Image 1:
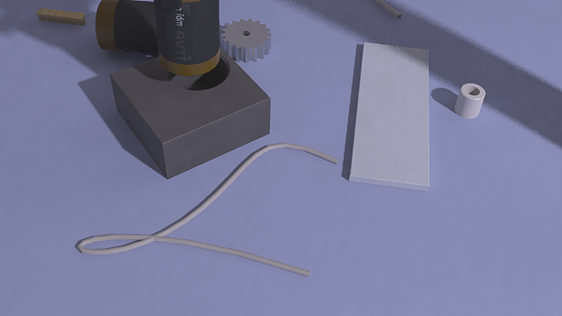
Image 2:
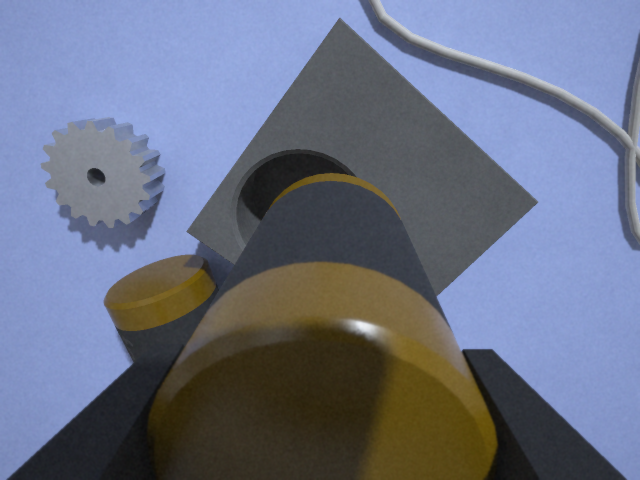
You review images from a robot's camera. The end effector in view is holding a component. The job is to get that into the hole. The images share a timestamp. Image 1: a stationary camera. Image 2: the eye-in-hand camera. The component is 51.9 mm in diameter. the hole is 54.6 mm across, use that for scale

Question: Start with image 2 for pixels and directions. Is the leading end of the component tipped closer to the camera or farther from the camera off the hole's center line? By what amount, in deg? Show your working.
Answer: Leading end at [331, 242]
50 mm back along its center line: [327, 318]
If it were straight, that would be at [332, 321]
The difference has a component of 2.8 px closer to the camera
At about 3.44 px/mm, that's 2.8 / 3.44 = 0.8 mm
Its back end leans asin(0.8 / 50) = 1° that way, so its leading end points farther from the camera
=> 1° farther

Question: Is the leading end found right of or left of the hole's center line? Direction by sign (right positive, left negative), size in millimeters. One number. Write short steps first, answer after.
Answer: Leading end at [331, 242], hole at [300, 220]
Gap along the axis ≈ 21.4 mm
Pushed straight in, it lands at [331, 222]
Its miss has a component of 31.4 px right
Scale that way ≈ 2.4 px/mm
Offset = 31.4 / 2.4 = 13.1 mm
=> +13.1

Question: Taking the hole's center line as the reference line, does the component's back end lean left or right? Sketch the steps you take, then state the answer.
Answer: Leading end at [331, 242]
50 mm back along its center line: [327, 318]
If it were straight, that would be at [332, 321]
The difference has a component of 5.3 px left
At about 4.07 px/mm, that's 5.3 / 4.07 = 1.3 mm
Its back end leans asin(1.3 / 50) = 1° that way, so its leading end points right
=> Left

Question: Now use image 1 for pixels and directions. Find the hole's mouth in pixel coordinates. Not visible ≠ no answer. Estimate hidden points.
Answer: [197, 69]

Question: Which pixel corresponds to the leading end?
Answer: [189, 58]

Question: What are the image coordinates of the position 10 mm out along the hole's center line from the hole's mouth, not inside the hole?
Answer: [197, 60]

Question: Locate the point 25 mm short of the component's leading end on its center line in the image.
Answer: [188, 34]

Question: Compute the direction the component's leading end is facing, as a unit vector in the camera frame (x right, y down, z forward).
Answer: [-0.06, 0.69, 0.72]

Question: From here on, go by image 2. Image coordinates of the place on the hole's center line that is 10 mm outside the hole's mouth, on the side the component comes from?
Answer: [298, 228]

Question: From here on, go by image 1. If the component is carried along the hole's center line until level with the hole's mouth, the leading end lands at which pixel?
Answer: [191, 77]

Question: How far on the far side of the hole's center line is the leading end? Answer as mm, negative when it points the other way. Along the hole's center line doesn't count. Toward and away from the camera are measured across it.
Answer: -11.4

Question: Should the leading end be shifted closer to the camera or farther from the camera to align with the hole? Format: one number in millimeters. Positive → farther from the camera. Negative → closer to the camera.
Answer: +11.4
